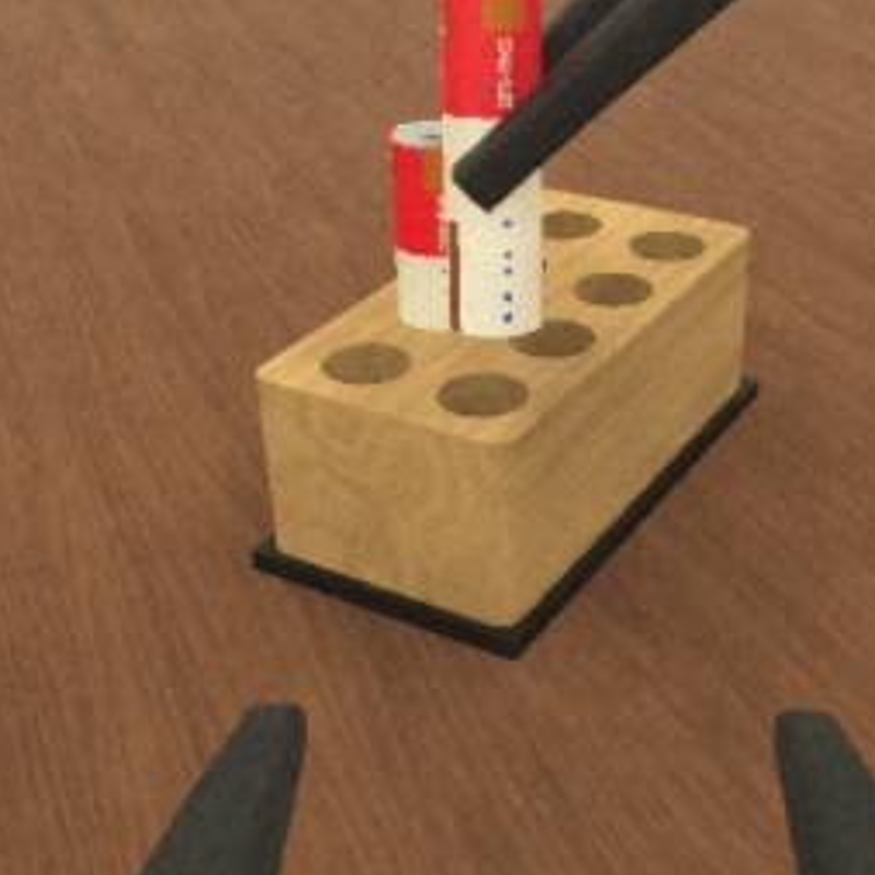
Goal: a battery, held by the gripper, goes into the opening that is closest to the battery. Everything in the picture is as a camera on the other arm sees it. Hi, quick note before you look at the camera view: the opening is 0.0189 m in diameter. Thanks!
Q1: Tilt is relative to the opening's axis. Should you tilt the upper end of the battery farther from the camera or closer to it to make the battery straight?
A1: closer
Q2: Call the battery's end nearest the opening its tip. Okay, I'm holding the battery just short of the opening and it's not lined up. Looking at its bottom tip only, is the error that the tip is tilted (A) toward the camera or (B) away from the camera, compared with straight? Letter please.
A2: A
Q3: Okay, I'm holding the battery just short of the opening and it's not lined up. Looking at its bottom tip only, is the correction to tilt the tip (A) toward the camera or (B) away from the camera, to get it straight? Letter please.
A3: B
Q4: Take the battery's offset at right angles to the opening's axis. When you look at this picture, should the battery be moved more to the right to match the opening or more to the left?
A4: left
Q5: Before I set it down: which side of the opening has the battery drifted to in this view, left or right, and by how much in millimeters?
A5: Right, 2.9 millimeters
